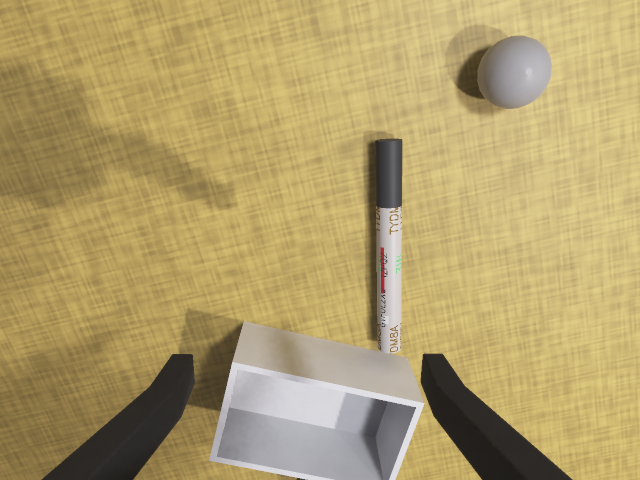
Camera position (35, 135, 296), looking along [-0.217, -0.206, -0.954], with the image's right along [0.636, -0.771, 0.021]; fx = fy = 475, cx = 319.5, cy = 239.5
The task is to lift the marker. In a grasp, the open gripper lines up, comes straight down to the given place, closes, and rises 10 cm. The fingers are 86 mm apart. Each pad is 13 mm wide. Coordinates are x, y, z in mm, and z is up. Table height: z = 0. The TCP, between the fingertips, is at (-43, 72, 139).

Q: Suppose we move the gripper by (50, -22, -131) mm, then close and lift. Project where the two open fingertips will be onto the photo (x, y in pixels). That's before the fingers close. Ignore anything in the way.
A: (317, 216) and (453, 217)

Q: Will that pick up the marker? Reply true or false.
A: true
